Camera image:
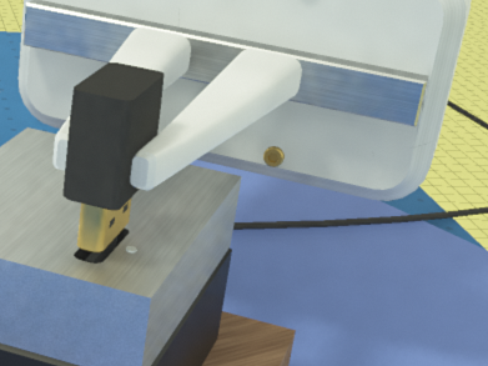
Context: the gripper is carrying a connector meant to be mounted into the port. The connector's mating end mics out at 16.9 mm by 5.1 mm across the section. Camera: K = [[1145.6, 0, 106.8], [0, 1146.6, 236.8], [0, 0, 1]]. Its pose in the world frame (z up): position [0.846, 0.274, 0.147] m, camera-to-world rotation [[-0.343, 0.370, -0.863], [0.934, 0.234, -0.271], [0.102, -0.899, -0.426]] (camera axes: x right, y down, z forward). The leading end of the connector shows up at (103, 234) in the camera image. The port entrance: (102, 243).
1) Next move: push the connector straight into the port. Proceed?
Yes. It's lined up and straight, so slide it straight in.

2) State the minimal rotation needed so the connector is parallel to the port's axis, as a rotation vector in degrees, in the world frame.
[0, 0, 0]

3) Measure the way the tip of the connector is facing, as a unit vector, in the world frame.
[0.00, 0.00, -1.00]

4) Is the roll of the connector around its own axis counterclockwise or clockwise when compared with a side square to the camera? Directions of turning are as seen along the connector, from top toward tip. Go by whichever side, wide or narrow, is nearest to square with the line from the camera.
clockwise

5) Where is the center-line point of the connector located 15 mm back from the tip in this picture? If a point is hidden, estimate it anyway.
(111, 159)

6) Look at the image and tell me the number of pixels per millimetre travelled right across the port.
5.3

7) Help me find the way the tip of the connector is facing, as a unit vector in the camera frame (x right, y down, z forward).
[-0.10, 0.90, 0.43]

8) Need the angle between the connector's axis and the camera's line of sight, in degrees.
65

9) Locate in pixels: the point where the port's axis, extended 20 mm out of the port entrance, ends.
(113, 143)

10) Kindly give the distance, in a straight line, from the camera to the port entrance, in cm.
21.4 cm

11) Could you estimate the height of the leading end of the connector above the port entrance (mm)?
2

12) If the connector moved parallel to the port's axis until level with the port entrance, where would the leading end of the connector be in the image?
(102, 243)

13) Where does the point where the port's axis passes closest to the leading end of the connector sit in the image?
(103, 234)
